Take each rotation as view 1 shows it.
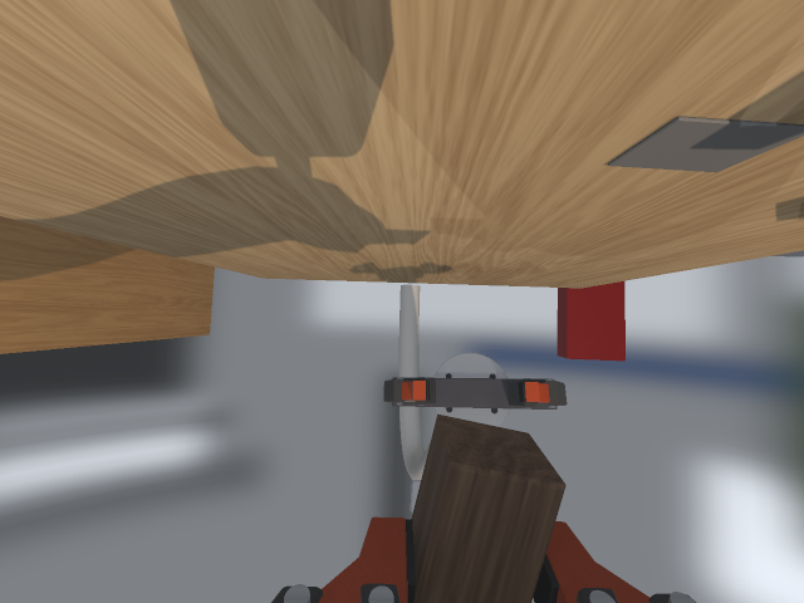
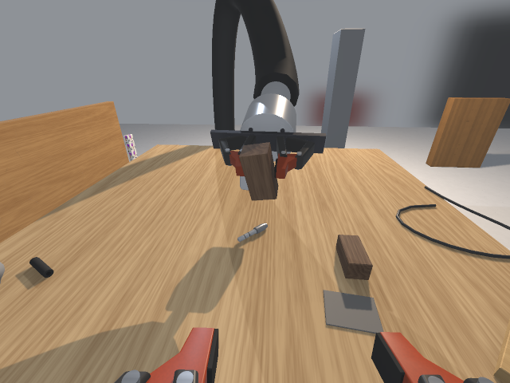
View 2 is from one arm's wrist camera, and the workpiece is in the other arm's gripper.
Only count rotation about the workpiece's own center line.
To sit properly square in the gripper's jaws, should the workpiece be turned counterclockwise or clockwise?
Counterclockwise
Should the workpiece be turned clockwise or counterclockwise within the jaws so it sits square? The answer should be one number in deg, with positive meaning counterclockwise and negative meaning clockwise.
11
